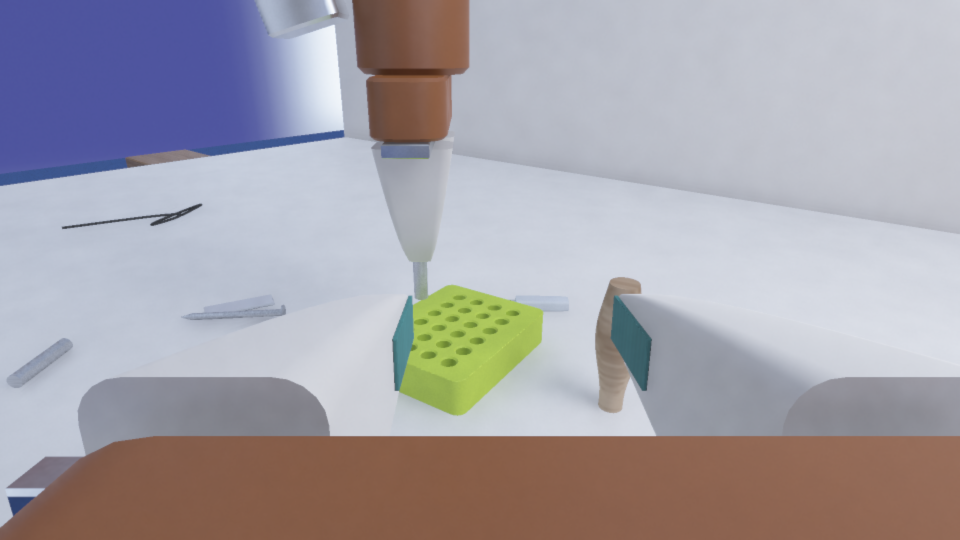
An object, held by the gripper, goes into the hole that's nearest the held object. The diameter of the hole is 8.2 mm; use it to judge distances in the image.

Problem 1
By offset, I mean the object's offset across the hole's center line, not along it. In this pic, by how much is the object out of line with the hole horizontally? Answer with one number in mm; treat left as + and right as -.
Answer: -1 mm
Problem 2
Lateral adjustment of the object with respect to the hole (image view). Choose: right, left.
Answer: Left
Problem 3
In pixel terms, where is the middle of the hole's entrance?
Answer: [420, 320]
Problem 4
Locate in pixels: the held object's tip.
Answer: [421, 296]
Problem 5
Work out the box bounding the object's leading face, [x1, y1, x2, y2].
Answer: [414, 293, 428, 300]
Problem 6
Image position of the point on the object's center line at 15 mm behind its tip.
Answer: [420, 273]
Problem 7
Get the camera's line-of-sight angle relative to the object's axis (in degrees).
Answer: 62.6
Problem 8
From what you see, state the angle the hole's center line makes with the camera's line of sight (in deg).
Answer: 62.0
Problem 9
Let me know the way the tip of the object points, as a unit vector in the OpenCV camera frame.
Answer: [0.00, 0.91, 0.41]
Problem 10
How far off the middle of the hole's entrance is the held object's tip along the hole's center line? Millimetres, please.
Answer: 16 mm
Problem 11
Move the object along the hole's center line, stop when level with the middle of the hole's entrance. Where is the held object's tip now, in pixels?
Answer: [422, 321]
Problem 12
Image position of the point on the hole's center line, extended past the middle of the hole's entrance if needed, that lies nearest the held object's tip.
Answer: [419, 296]
